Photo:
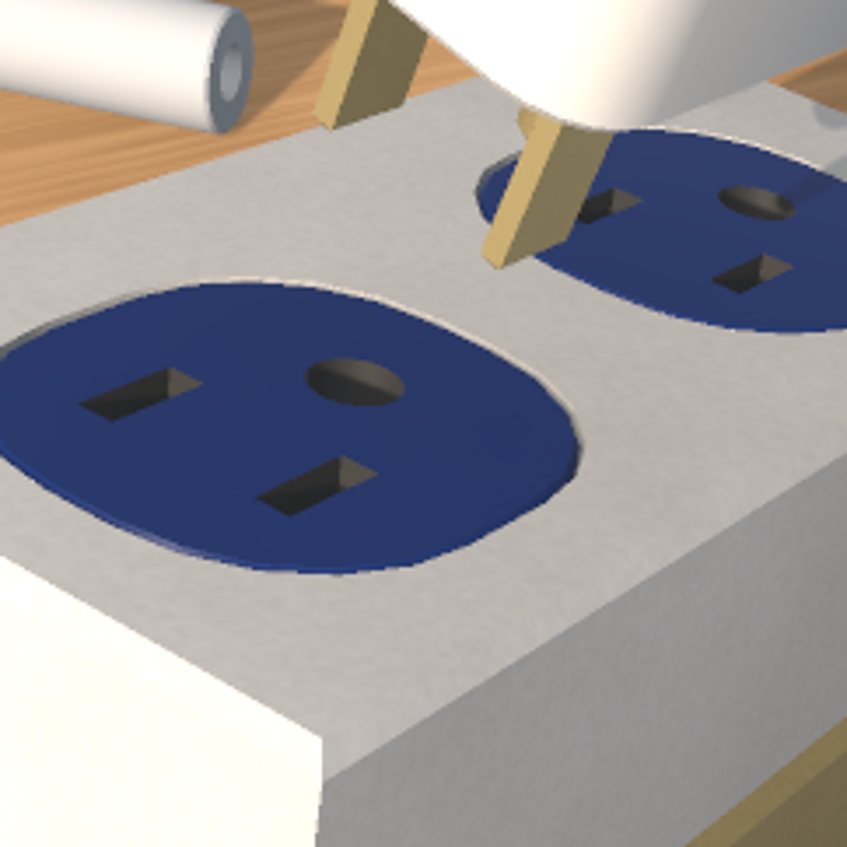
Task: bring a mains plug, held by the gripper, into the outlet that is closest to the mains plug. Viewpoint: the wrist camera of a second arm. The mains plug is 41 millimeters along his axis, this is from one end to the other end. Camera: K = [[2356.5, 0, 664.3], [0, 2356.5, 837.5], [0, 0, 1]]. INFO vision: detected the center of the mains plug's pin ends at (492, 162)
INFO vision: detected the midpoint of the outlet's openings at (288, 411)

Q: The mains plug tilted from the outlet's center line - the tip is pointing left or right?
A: Left
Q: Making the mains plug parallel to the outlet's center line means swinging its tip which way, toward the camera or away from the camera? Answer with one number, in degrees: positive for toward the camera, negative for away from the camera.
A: 10
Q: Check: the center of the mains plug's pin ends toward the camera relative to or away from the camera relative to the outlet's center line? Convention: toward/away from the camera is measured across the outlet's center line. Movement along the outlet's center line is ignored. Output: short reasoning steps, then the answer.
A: Tip at (492, 162), outlet at (288, 411)
Gap along the axis ≈ 12.3 mm
Pushed straight in, it lands at (463, 356)
Its miss has a component of 81.0 px away from the camera
Scale that way ≈ 7.84 px/mm
Offset = 81.0 / 7.84 = 10.3 mm
Answer: Away
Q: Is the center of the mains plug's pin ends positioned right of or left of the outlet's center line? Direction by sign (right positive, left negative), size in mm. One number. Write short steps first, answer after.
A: Tip at (492, 162), outlet at (288, 411)
Gap along the axis ≈ 12.3 mm
Pushed straight in, it lands at (463, 356)
Its miss has a component of 166.2 px right
Scale that way ≈ 17.25 px/mm
Offset = 166.2 / 17.25 = 9.6 mm
Answer: 9.6
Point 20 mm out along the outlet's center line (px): (324, 65)
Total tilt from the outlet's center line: 15 degrees
